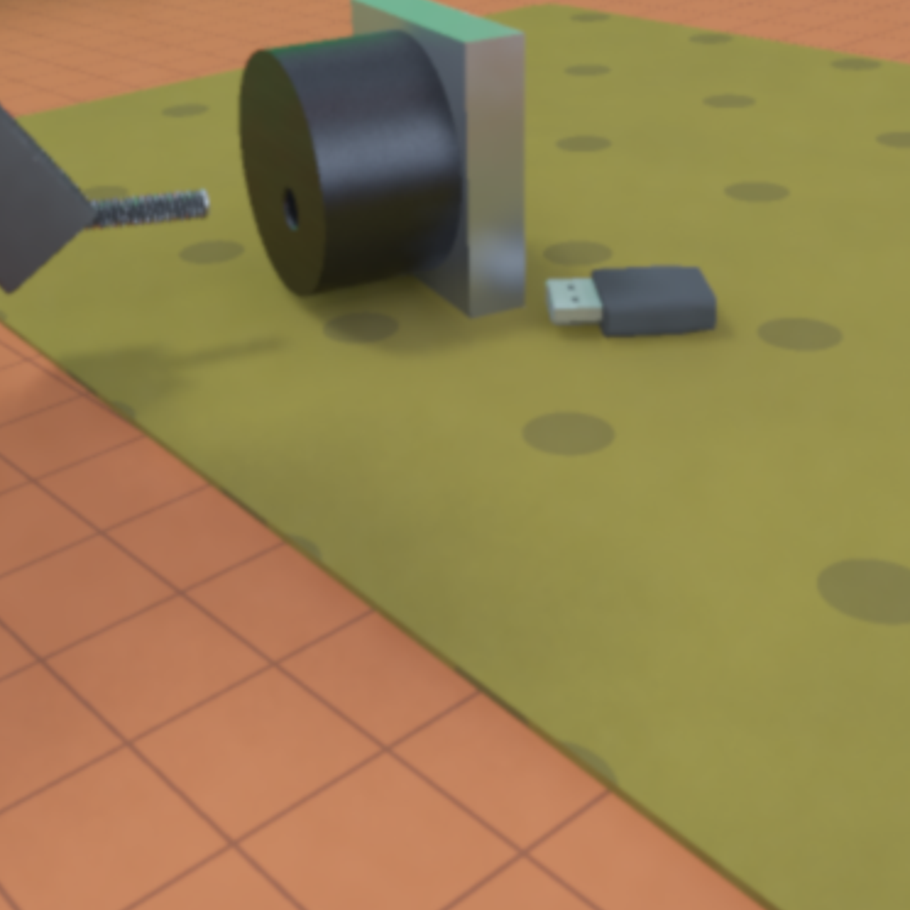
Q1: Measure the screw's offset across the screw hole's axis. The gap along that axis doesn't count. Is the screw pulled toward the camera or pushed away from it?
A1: pulled

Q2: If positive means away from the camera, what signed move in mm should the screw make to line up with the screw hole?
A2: +3.2 mm

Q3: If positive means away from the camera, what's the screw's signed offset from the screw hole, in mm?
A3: -3.2 mm

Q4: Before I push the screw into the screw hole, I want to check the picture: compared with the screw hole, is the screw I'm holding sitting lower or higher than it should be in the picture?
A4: higher

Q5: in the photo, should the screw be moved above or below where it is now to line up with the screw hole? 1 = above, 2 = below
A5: 2

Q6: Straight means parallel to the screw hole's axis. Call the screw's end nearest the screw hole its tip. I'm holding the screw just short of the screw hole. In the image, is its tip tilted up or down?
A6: Down
